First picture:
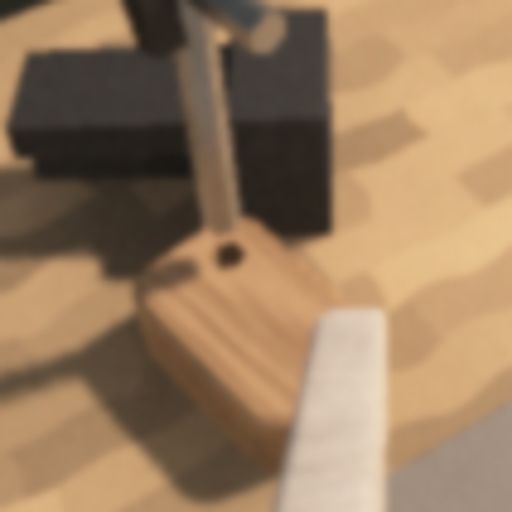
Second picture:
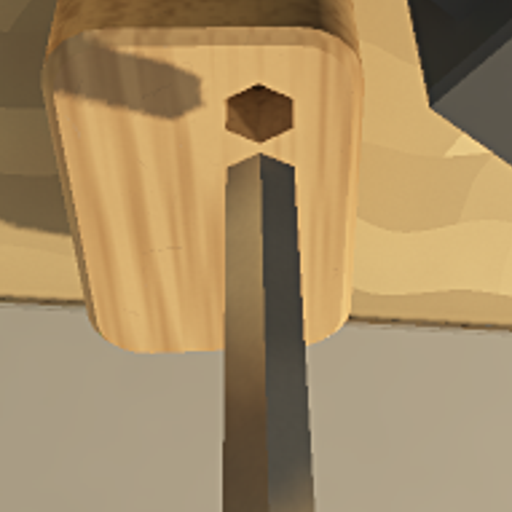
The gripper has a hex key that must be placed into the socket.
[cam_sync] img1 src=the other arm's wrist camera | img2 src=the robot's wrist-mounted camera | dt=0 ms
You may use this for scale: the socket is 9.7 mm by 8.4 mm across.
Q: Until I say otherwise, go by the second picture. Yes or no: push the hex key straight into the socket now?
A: Yes. It's lined up and straight, so slide it straight in.
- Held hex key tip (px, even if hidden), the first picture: [222, 224]
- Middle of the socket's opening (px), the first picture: [227, 255]
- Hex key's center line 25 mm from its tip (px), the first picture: [211, 152]
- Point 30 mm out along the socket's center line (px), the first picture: [214, 172]
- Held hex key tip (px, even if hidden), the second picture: [260, 178]
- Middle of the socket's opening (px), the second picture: [259, 114]
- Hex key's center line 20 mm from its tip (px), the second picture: [263, 310]
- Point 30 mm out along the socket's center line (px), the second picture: [263, 298]
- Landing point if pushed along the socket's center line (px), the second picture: [259, 114]
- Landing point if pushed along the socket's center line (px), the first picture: [227, 255]
